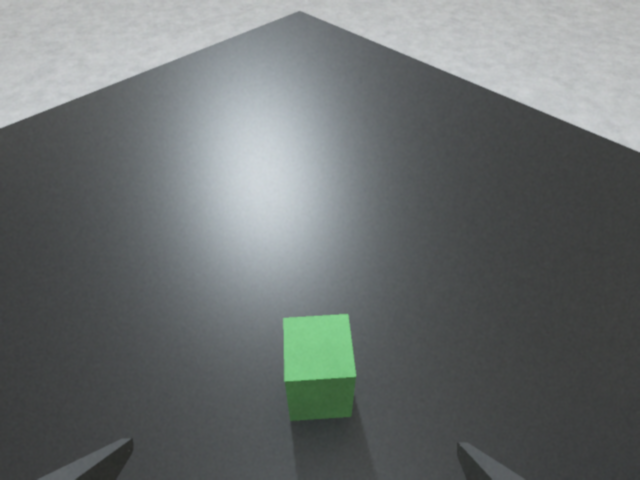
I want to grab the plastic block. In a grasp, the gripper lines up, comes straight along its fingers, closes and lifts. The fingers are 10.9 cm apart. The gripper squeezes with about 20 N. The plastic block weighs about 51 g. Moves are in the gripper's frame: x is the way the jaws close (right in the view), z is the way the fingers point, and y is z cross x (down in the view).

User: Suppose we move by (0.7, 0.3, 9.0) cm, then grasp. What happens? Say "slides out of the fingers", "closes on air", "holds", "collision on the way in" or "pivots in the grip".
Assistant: holds
